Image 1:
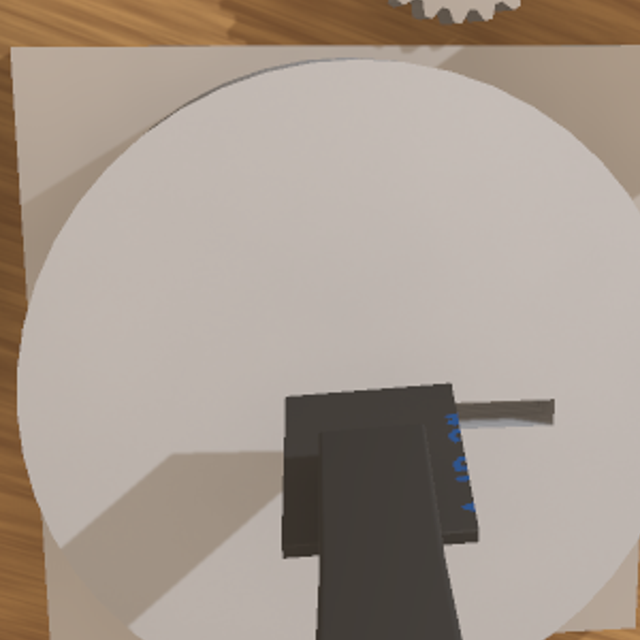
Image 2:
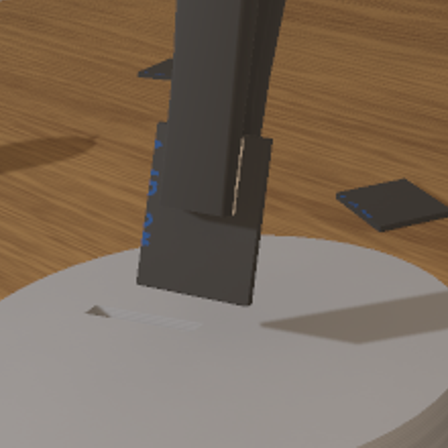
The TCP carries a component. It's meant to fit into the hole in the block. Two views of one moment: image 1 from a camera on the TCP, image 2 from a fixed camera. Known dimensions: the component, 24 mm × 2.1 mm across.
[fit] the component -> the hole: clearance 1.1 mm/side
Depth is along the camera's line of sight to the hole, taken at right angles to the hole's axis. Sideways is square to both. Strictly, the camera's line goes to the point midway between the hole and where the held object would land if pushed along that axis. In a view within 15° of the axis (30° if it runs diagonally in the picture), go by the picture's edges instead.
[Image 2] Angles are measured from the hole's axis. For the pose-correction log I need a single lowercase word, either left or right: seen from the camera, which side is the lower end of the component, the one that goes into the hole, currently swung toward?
left

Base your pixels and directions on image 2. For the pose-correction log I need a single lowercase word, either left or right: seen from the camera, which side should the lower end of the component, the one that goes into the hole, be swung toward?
right

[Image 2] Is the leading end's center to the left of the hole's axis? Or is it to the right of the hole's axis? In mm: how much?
Right, 10.2 mm

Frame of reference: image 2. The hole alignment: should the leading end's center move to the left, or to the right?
Left

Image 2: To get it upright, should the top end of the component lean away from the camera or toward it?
toward

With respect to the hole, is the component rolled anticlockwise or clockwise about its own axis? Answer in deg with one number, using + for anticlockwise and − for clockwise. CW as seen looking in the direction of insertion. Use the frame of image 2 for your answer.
5

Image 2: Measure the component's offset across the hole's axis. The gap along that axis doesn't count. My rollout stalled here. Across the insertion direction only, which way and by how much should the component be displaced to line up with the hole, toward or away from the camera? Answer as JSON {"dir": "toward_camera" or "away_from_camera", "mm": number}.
{"dir": "away_from_camera", "mm": 15.7}

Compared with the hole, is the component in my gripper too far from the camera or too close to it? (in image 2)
It's too close to the camera.

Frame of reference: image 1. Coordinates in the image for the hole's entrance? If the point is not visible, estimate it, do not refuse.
[472, 415]

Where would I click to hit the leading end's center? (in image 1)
[368, 394]

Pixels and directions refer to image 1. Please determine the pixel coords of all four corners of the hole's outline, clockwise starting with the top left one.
[389, 405], [554, 399], [553, 425], [389, 431]

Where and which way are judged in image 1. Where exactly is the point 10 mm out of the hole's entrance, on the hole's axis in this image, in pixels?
[484, 436]

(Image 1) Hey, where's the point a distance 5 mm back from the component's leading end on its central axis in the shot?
[370, 415]

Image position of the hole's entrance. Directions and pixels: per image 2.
[143, 318]

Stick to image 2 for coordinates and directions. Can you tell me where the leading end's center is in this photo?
[193, 295]

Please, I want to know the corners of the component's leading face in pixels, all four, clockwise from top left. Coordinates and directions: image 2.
[135, 284], [141, 283], [251, 305], [247, 307]

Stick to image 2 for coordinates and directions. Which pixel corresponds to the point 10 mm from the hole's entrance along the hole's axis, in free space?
[139, 272]

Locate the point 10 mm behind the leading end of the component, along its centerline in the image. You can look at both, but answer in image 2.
[199, 243]

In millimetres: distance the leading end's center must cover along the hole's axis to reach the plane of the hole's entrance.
10.8 mm

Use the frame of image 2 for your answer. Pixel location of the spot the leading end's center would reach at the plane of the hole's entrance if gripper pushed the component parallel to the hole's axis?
[197, 347]

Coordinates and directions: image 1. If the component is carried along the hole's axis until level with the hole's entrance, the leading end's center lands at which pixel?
[361, 374]
